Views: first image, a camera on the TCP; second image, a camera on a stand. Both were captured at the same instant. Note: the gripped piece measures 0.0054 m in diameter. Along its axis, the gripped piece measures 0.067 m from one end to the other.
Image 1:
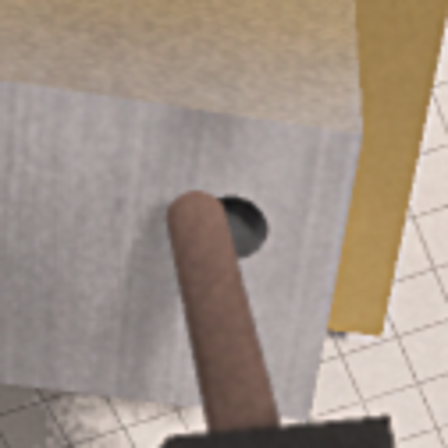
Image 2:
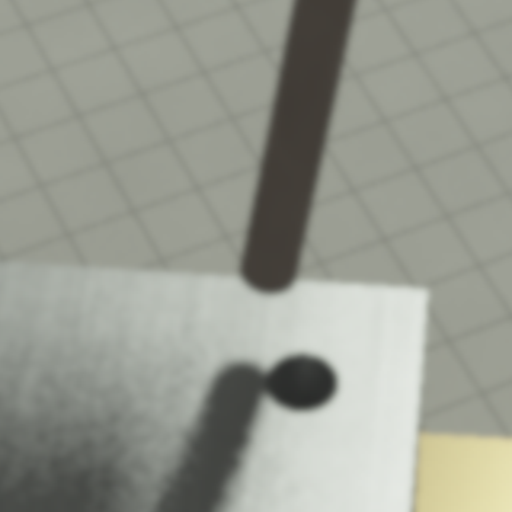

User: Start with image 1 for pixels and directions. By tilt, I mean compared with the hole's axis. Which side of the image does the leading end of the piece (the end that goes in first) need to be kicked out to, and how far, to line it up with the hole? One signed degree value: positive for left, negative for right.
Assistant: -8°

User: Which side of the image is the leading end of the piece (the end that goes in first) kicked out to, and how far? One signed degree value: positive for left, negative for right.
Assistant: 8°

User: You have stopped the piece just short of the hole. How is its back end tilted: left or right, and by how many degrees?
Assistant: Right, 8°

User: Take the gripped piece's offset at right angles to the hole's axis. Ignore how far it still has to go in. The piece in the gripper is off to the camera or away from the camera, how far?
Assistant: To the camera, 5 mm.

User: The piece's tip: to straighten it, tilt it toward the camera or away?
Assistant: Toward, by 4°.

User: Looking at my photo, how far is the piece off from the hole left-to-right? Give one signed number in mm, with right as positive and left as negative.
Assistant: -3 mm

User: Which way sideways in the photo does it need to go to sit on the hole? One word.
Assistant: right

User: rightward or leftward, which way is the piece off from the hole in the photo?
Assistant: leftward
